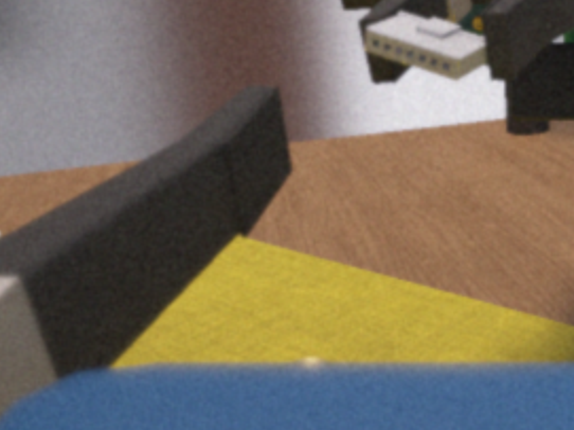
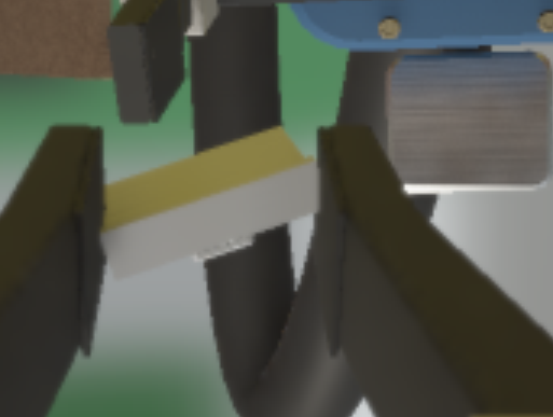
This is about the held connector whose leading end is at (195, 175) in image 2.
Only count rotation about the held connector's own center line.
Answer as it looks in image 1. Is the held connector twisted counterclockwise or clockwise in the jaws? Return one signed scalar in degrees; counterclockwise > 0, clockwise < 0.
-17
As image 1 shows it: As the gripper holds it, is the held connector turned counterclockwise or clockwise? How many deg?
17° clockwise
